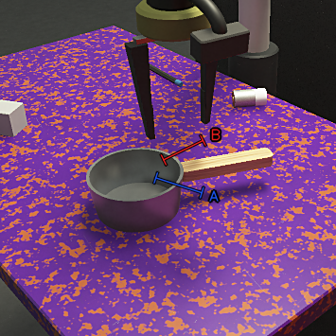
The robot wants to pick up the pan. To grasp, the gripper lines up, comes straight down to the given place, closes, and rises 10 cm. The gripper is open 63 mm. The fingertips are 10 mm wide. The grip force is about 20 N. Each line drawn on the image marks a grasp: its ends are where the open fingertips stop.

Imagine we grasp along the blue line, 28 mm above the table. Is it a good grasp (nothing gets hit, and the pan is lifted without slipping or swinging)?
No
